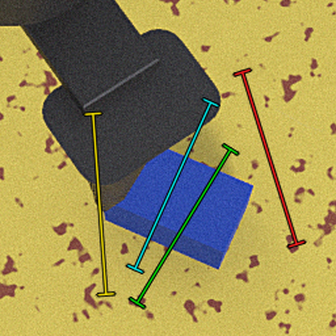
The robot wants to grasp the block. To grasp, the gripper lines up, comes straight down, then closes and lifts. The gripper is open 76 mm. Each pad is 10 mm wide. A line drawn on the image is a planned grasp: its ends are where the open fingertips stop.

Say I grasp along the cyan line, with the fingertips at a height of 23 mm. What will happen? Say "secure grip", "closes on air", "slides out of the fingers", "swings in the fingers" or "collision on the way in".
secure grip
